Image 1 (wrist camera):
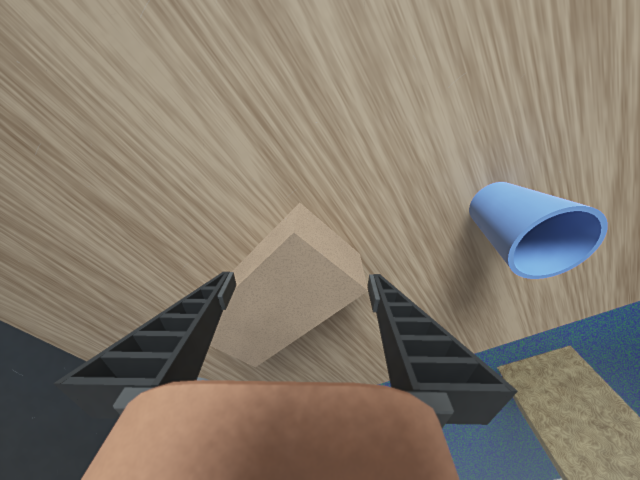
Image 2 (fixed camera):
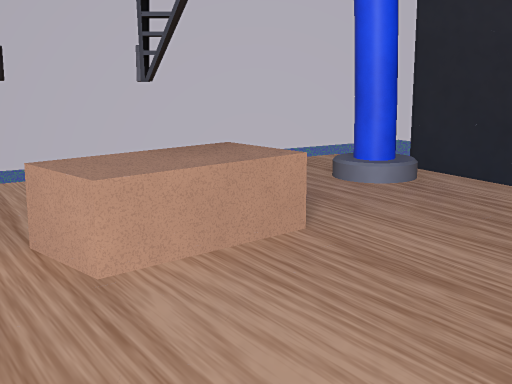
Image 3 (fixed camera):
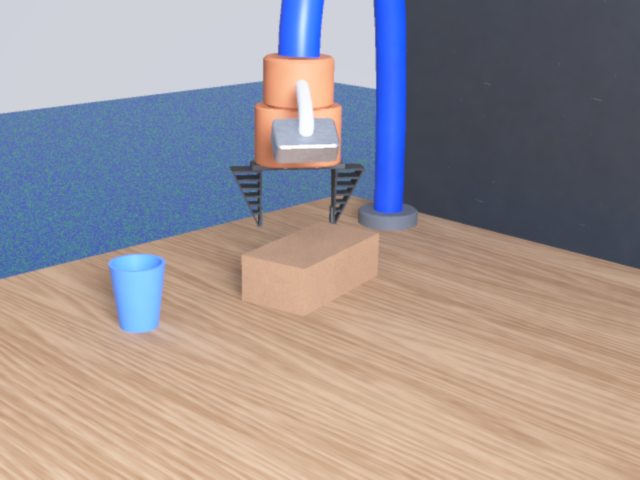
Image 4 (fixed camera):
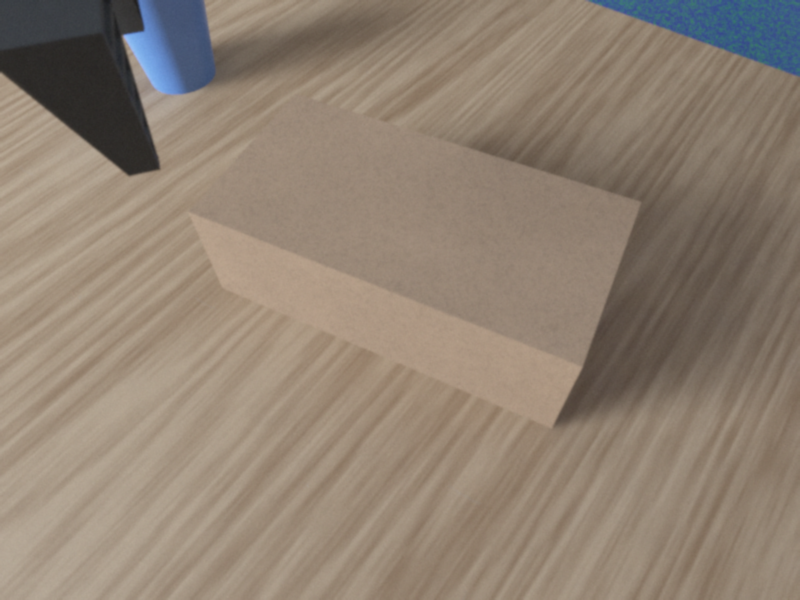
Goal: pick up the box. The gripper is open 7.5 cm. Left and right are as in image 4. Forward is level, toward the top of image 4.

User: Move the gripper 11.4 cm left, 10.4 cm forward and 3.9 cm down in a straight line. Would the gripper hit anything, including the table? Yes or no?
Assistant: No
